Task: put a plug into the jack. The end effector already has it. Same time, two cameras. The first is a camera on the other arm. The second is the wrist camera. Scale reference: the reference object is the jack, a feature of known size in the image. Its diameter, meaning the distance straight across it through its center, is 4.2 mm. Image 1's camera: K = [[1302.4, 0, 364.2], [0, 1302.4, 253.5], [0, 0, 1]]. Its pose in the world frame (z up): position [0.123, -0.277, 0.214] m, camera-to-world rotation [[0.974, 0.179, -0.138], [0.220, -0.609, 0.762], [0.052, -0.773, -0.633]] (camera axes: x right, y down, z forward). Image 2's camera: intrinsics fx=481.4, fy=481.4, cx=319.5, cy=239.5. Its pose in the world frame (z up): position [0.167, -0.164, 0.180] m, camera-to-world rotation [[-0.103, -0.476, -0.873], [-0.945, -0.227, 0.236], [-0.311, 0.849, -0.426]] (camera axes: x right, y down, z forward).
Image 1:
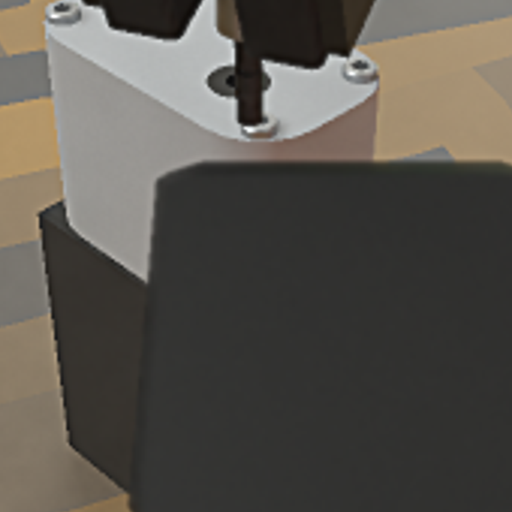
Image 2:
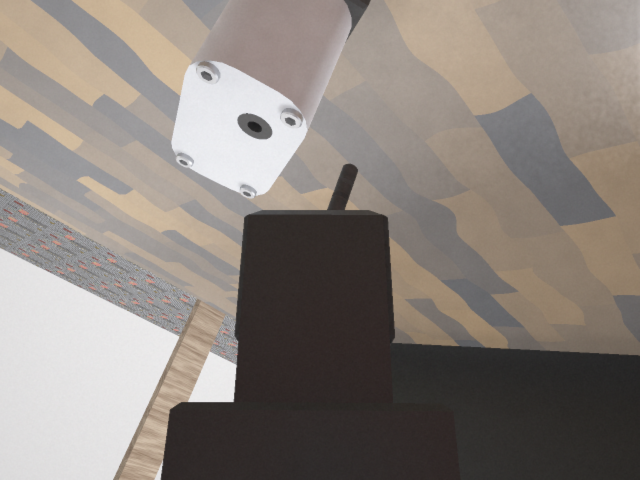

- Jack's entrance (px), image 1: [238, 81]
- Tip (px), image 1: [250, 122]
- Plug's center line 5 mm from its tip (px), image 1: [249, 89]
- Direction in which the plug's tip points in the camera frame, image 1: [-0.04, 0.78, 0.63]
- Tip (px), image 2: [351, 167]
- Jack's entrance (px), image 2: [254, 126]
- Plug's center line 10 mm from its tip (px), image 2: [337, 205]
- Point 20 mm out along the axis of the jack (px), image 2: [225, 186]
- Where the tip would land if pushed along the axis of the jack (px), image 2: [369, 117]
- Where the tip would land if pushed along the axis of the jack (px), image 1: [250, 212]
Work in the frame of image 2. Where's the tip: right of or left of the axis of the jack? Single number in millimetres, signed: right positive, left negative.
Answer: +24.8
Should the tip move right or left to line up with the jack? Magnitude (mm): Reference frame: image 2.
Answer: Left, 24.8 mm
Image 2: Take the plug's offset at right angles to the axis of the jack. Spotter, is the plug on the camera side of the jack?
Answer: Yes
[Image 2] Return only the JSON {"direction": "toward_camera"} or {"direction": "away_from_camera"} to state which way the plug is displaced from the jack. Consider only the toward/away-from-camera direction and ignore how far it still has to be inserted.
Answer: {"direction": "toward_camera"}
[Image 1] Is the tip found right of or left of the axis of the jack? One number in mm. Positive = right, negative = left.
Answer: +1.5
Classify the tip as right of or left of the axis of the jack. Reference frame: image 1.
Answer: Right
